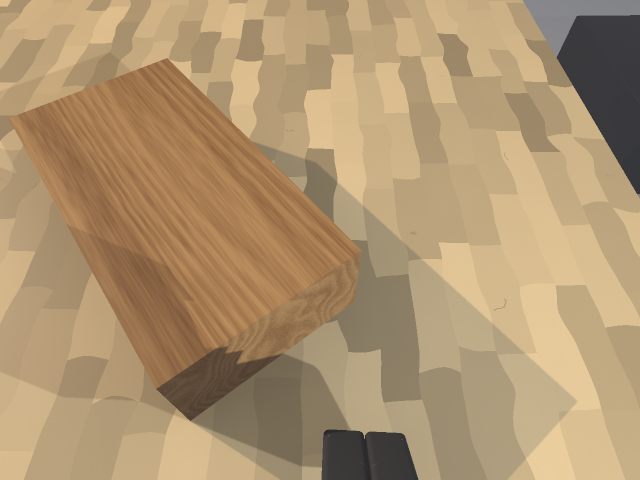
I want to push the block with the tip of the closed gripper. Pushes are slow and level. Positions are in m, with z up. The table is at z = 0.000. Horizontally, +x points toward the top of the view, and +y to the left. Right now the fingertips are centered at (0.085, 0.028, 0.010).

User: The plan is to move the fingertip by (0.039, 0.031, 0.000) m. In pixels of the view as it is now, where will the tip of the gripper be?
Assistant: (256, 321)

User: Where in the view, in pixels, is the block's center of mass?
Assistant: (176, 207)

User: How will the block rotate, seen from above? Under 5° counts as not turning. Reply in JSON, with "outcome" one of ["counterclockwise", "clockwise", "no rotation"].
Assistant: {"outcome": "no rotation"}
